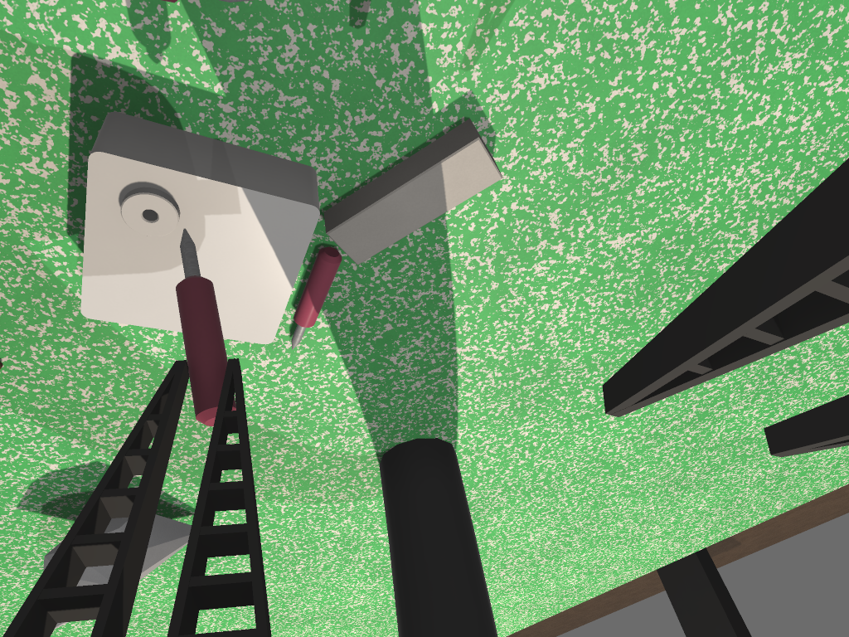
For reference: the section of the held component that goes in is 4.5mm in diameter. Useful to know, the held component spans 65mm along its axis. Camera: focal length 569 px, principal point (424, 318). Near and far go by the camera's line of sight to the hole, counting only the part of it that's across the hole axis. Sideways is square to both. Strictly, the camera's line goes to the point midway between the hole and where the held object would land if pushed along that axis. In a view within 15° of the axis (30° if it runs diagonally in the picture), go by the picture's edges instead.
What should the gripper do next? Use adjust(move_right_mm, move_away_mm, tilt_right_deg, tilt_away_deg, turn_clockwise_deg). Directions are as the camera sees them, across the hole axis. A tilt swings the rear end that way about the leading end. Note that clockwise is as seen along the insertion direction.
adjust(-10.8, 10.0, -15, -11, 0)
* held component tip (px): (184, 229)
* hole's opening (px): (150, 216)
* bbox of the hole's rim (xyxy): [142, 210, 157, 221]
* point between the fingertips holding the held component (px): (209, 366)
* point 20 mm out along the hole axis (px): (140, 254)
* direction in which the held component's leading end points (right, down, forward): [-0.31, -0.85, 0.42]
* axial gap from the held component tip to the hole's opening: 15.0 mm
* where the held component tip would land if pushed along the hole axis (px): (189, 201)
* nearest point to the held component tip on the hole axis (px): (142, 244)
